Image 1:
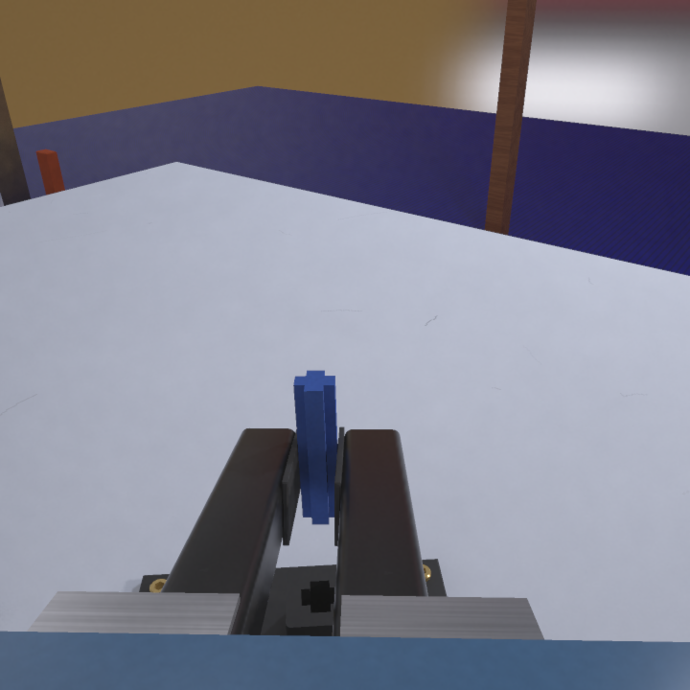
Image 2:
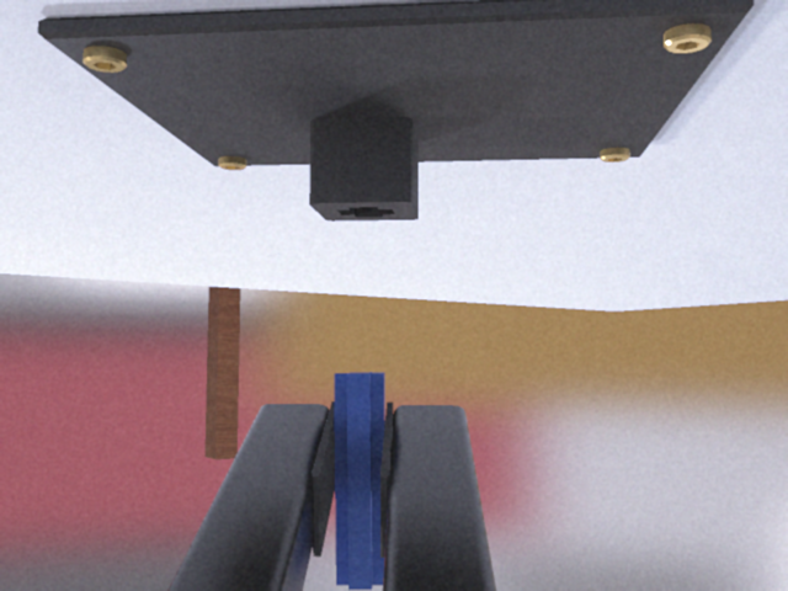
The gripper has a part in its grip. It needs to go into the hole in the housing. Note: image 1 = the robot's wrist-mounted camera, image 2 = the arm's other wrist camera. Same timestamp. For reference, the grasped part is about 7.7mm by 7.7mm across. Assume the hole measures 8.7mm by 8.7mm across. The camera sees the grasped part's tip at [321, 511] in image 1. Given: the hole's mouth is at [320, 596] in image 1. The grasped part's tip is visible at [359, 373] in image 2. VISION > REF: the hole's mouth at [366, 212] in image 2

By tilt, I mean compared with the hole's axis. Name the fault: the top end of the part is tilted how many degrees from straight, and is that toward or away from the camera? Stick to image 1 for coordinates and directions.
2 degrees away from the camera
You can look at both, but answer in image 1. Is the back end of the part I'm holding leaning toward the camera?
No.
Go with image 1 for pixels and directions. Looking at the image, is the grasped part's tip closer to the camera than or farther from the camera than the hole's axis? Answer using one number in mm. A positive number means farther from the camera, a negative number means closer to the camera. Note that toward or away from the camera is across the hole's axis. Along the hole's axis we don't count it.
0.8
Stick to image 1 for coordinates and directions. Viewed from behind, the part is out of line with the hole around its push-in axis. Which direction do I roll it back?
Counterclockwise
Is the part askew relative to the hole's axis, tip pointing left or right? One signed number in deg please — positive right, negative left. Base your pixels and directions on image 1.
1
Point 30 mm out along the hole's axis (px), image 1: [316, 497]
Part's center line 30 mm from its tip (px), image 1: [315, 389]
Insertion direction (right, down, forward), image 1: [0.01, 0.87, 0.49]
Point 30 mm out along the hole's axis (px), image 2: [365, 404]
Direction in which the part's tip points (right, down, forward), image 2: [-0.01, -1.00, 0.05]
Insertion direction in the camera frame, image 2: [0.00, -1.00, 0.08]
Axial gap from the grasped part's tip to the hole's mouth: 25.2 mm
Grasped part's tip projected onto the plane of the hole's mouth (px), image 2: [360, 213]
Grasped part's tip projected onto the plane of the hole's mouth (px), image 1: [324, 593]
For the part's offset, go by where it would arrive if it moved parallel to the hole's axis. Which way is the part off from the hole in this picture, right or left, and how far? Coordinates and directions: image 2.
Left, 0.9 mm
